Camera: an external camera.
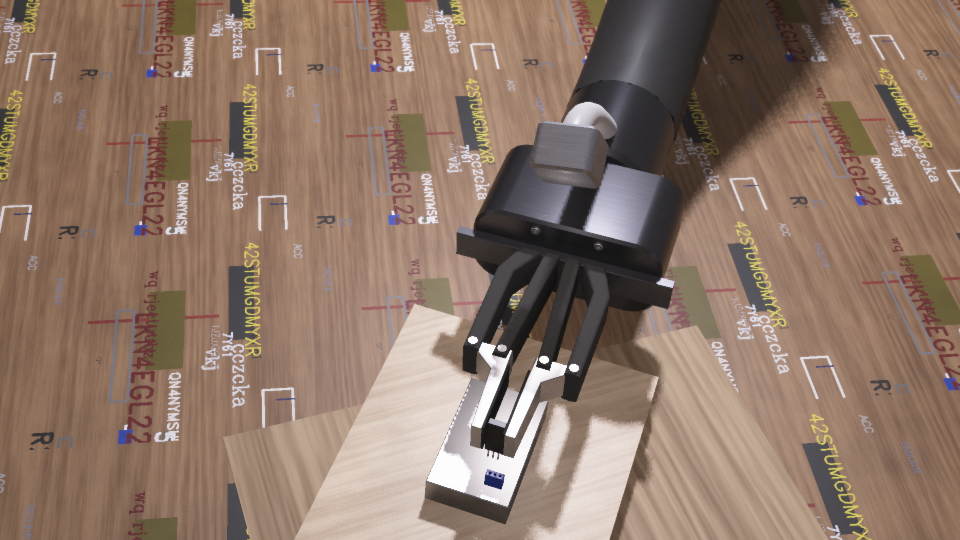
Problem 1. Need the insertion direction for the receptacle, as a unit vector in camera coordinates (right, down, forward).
[-0.07, 0.69, 0.72]
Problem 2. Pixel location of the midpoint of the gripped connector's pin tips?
(492, 457)
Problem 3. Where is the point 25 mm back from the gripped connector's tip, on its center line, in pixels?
(497, 426)
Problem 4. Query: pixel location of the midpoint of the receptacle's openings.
(495, 474)
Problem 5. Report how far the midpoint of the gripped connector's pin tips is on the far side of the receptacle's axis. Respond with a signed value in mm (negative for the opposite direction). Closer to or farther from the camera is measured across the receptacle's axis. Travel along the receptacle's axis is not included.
5
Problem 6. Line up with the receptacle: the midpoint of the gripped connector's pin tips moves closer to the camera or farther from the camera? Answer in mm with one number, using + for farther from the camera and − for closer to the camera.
-5
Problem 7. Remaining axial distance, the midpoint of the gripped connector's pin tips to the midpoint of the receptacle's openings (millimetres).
6 mm
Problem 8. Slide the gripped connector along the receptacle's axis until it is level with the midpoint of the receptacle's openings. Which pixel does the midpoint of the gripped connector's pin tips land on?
(491, 464)
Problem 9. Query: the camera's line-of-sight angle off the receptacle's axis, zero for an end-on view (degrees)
35°
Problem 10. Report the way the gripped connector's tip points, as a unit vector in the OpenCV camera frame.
[-0.07, 0.69, 0.72]
